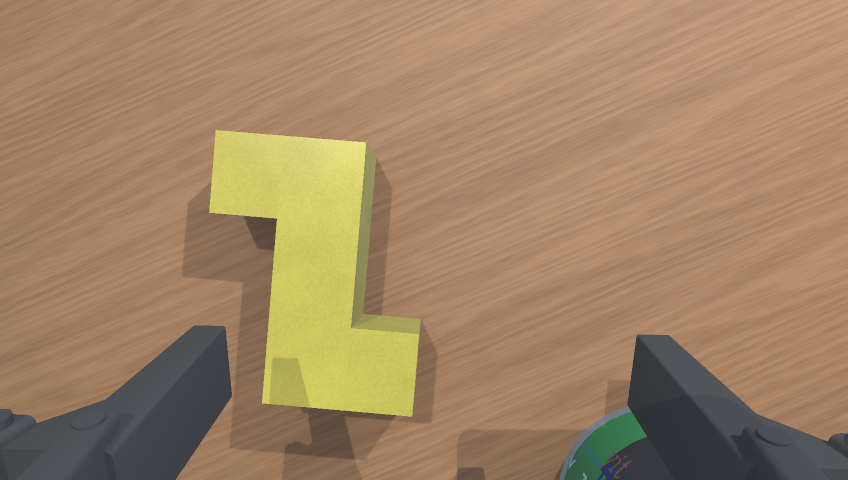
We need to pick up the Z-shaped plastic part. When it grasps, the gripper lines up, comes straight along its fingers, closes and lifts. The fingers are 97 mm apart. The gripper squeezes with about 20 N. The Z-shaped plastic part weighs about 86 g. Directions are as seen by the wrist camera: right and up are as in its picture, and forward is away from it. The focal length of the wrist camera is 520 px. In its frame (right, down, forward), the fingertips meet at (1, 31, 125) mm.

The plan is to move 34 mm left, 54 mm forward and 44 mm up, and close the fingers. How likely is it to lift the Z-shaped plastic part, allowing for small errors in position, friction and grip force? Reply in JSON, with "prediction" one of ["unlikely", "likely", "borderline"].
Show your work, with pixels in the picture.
Open fingertips: (187, 198) and (468, 202)
Their height above the table: 12 mm
Way in: clear.
The fingers overlap it by 21 mm from their tips.
Width at the pads: 49 mm
Once gripped, the pads press on it about 5° from head-on.
Weight: about 86 g
Center of mass: (323, 270)
The pads can hold that.
Answer: {"prediction": "likely"}

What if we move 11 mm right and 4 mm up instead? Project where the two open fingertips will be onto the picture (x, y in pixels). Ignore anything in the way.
(273, 347) and (677, 356)

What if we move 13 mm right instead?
(283, 361) and (686, 370)

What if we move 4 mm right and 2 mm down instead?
(244, 370) and (647, 379)

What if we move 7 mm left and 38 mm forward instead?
(252, 333) and (560, 340)

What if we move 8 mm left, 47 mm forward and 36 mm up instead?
(258, 219) and (551, 224)

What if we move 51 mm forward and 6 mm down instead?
(284, 344) and (571, 350)
